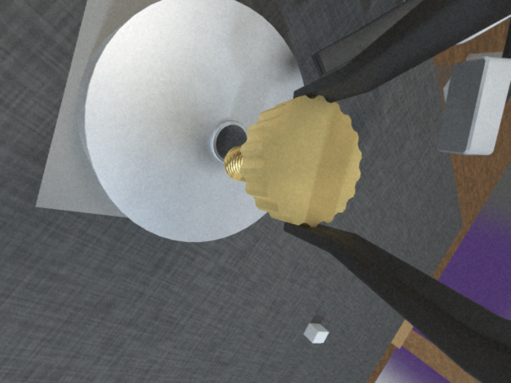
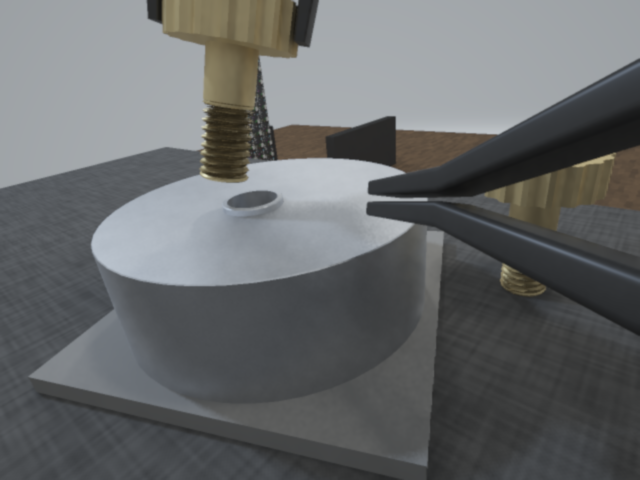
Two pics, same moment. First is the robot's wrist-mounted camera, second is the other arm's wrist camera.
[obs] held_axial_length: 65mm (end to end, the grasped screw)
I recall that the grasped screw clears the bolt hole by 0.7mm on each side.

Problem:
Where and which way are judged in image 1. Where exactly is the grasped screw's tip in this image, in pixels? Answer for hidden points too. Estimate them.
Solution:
(239, 163)
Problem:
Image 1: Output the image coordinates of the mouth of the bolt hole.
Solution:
(232, 143)
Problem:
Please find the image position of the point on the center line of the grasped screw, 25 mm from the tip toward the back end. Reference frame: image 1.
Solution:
(261, 163)
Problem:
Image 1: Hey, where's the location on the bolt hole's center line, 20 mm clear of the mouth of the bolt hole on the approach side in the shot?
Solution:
(251, 149)
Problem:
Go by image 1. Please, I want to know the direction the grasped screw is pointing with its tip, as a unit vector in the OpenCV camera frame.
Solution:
[-0.49, -0.08, 0.87]
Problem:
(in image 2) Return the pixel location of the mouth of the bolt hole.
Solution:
(252, 198)
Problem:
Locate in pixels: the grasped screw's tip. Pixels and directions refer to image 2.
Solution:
(224, 177)
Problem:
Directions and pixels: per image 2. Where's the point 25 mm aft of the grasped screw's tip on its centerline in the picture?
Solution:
(228, 114)
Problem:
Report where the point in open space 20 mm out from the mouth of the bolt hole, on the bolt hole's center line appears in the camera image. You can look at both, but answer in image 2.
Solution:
(243, 151)
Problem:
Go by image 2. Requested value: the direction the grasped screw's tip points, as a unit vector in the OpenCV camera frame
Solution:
[-0.15, 0.93, 0.34]
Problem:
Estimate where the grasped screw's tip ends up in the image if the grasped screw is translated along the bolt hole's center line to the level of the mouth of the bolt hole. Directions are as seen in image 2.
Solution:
(229, 200)
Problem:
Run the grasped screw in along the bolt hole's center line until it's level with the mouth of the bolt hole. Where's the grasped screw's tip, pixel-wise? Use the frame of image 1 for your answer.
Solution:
(230, 159)
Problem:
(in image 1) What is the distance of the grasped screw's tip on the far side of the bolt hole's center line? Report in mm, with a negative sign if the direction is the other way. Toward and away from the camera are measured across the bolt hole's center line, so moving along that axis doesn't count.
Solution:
+2.9
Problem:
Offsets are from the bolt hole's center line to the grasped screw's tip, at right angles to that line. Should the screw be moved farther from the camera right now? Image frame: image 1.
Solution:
No
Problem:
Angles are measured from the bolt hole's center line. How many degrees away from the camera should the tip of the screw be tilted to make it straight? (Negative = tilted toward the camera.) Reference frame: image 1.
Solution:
-10°
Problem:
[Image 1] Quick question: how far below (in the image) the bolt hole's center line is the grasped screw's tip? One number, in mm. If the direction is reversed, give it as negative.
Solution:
+9.7
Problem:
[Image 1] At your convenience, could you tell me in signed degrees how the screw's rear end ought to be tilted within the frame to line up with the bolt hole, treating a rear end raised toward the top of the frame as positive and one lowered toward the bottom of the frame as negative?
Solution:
-11°
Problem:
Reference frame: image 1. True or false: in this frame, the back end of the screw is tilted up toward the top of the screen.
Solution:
True
